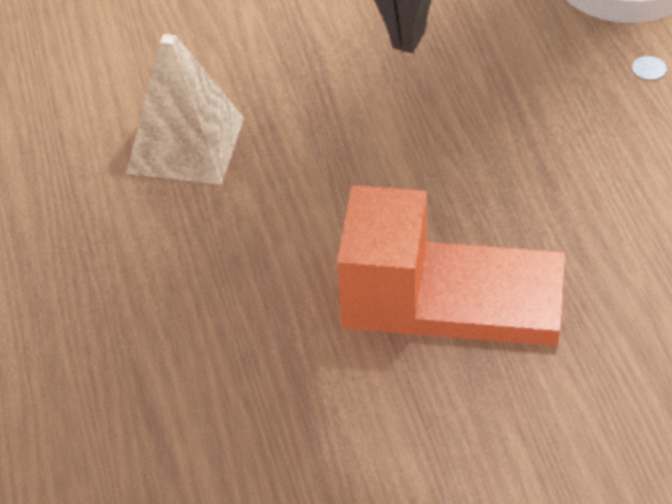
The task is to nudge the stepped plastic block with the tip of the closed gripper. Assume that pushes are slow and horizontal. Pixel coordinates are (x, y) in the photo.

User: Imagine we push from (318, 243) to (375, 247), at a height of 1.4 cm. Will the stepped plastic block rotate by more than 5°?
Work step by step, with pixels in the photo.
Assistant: In the photo, it goes mostly right.
The center of mass is at (418, 270). Projected to the push's height, it's at (418, 277).
The push's line passes above the center of mass.
Pushing right, above the center of mass, turns it clockwise.
Answer: Yes.
